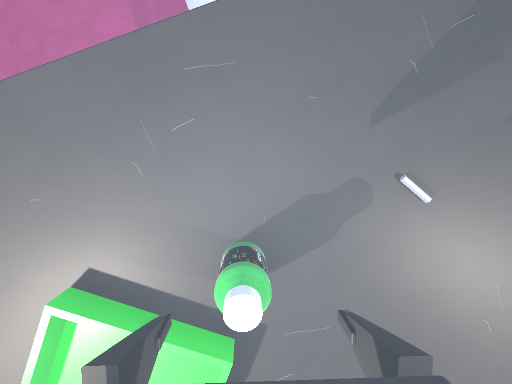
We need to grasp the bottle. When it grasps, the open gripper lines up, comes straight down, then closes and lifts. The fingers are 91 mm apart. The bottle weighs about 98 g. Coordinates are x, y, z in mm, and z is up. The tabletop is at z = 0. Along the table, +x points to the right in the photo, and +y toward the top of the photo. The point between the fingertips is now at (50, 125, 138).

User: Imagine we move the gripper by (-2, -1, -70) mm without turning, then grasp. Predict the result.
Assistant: It slips out as the fingers close.
